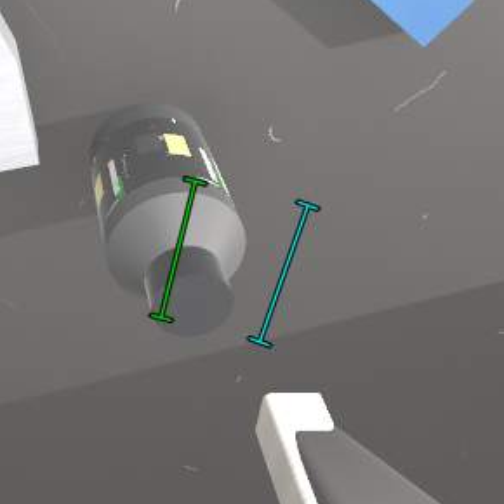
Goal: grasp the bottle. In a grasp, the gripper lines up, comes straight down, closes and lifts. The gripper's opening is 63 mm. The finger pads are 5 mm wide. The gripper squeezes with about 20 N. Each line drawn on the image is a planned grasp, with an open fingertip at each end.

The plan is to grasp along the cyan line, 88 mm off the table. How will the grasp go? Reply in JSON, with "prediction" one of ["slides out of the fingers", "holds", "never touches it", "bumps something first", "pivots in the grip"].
{"prediction": "never touches it"}
